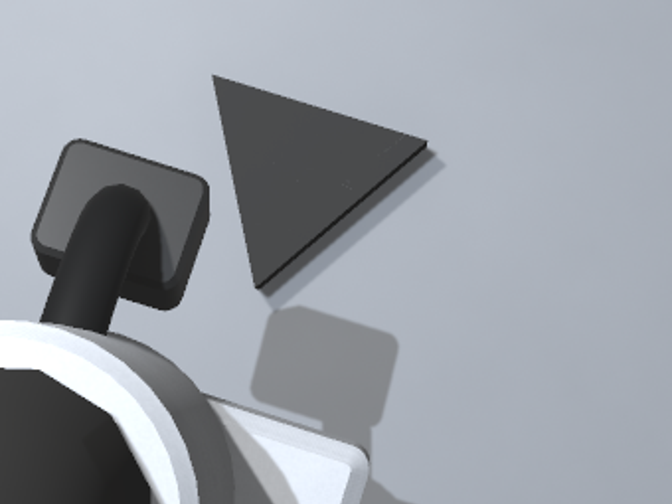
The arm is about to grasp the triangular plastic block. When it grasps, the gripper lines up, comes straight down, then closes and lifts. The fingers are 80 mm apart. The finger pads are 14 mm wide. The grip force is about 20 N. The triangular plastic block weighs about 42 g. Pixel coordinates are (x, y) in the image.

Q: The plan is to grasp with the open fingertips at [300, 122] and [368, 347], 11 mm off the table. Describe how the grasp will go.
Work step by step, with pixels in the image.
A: Way in: a finger hits the triangular plastic block at [317, 112].
Answer: A finger hits the triangular plastic block on the way in.
